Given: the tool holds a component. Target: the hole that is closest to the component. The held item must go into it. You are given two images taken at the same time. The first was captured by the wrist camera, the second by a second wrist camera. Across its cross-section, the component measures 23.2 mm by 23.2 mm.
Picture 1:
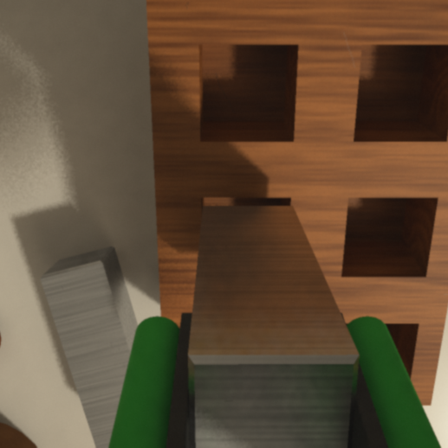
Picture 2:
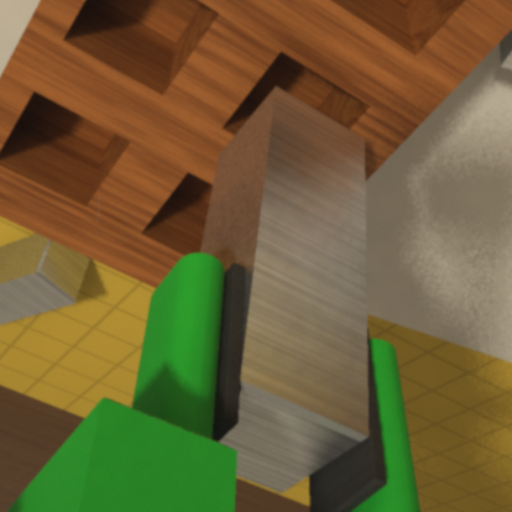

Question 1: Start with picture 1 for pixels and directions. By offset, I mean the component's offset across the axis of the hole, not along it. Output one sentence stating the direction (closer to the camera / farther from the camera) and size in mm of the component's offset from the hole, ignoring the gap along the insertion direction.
The component is 2 mm closer to the camera.
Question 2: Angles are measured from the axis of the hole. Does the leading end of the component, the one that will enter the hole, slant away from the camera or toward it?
away
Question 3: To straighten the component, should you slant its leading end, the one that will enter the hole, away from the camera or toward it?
toward
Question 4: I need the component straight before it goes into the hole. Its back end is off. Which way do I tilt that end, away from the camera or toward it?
Away from the camera.
